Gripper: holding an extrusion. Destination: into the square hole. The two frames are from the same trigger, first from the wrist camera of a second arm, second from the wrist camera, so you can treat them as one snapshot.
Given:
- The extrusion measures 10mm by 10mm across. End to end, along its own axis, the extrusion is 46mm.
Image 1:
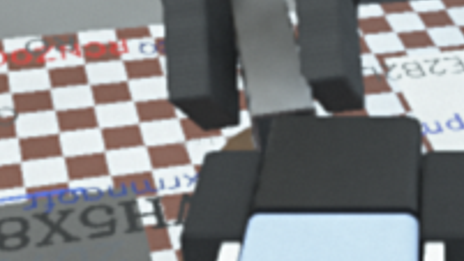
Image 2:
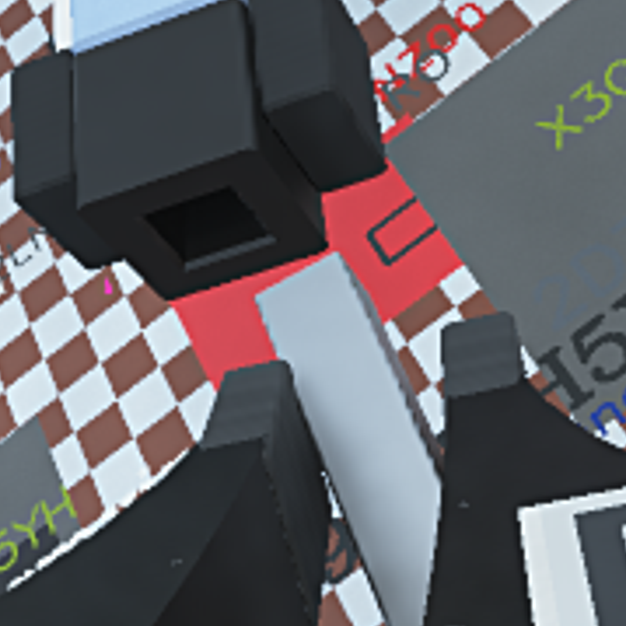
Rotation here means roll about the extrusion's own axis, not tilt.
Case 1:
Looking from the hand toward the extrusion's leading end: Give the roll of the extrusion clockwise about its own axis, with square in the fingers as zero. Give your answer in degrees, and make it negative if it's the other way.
-9
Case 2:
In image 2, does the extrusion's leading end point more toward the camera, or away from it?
Away
